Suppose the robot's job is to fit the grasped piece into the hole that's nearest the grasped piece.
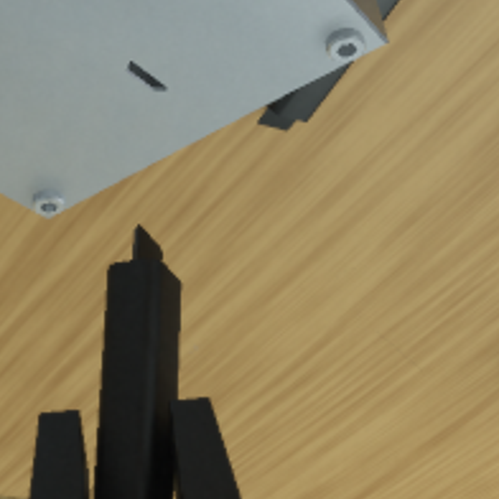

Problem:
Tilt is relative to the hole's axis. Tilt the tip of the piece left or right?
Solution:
Left
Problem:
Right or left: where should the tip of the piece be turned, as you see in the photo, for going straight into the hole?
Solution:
left
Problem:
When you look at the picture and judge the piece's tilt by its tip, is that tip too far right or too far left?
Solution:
The tip is too far right.
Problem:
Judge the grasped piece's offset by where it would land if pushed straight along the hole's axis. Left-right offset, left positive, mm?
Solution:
1.9 mm
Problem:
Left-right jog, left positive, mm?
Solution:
-1.9 mm
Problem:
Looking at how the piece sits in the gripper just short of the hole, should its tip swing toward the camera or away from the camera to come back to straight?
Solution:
Its tip should swing 4° away from the camera.
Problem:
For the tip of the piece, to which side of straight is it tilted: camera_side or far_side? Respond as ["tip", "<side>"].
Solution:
["tip", "camera_side"]
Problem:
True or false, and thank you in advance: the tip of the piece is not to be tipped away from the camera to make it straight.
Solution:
False
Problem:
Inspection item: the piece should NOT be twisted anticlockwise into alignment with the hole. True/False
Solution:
False
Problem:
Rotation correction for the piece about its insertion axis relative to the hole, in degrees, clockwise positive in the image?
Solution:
-16
